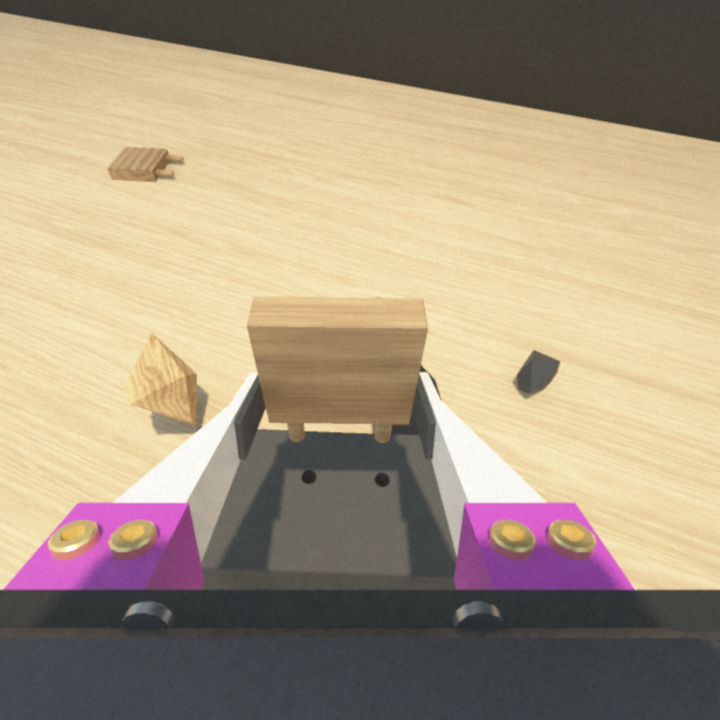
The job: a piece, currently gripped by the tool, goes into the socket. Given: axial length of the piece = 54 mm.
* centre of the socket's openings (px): [345, 478]
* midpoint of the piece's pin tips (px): [339, 436]
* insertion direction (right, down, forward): [-0.03, 0.62, 0.78]
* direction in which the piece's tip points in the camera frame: [-0.02, 0.66, 0.75]
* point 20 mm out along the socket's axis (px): [346, 453]
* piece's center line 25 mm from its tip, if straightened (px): [340, 391]
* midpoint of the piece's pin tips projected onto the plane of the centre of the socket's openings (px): [339, 475]
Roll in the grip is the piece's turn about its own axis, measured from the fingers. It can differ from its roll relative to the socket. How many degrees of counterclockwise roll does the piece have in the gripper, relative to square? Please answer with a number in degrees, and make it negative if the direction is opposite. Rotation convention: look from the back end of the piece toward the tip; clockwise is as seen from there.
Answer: 0
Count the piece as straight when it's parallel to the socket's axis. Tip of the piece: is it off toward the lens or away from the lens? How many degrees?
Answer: Toward the lens, 2°
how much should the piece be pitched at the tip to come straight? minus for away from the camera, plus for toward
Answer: -2°
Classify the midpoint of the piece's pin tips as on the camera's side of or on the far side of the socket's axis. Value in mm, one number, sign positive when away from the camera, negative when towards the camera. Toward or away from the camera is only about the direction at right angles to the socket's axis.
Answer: 1.3
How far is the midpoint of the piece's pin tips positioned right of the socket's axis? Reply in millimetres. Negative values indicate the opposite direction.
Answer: -2.4
